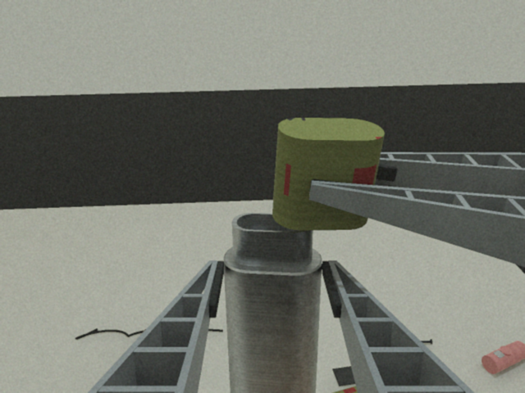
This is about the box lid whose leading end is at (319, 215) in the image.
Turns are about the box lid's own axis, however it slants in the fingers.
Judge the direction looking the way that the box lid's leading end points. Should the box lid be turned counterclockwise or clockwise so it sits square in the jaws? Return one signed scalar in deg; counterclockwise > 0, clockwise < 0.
-12
